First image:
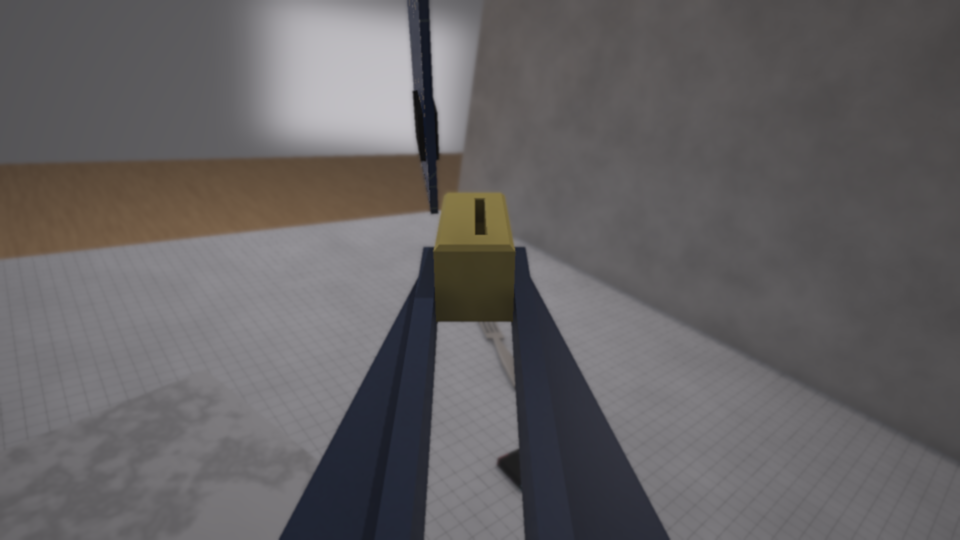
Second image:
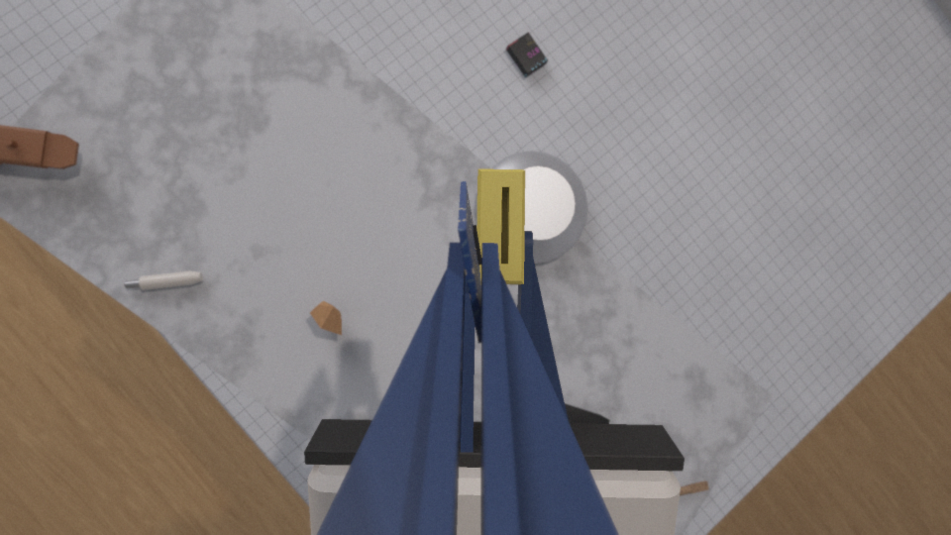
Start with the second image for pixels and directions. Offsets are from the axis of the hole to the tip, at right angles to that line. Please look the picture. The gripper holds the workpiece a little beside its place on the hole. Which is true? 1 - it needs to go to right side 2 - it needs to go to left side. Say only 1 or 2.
1
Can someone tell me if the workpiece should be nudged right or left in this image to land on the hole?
It should be nudged right.
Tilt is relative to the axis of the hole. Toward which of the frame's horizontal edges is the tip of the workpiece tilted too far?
Toward the top edge
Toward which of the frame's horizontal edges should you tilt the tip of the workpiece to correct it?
Toward the bottom edge
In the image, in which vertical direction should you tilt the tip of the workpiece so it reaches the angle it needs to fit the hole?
Down
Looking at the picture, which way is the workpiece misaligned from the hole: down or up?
Up
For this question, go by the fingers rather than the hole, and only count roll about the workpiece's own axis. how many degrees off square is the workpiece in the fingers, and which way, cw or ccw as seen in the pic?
10° ccw
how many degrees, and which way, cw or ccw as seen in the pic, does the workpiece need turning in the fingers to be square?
10° cw
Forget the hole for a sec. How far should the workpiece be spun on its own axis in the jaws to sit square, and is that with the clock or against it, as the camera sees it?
10 degrees with the clock
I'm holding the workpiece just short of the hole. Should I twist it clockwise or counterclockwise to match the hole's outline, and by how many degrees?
Clockwise, 11 degrees.
